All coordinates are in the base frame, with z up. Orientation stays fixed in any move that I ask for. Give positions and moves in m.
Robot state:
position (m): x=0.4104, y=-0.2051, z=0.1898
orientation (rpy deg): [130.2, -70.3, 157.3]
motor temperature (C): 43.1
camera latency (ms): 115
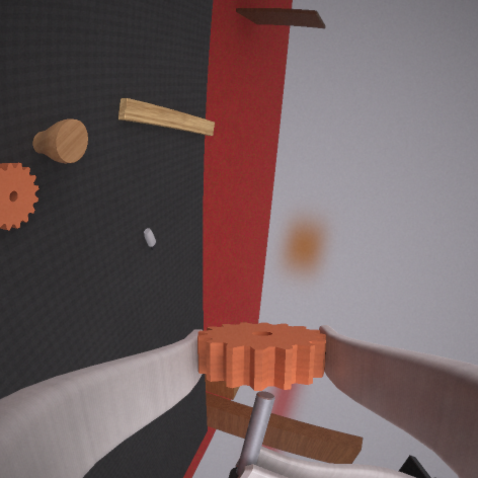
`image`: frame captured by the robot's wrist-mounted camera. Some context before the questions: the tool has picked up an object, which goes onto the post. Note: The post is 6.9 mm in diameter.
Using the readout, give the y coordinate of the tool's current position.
-0.2051
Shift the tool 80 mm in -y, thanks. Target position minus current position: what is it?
x=0.0000, y=-0.0800, z=0.0000
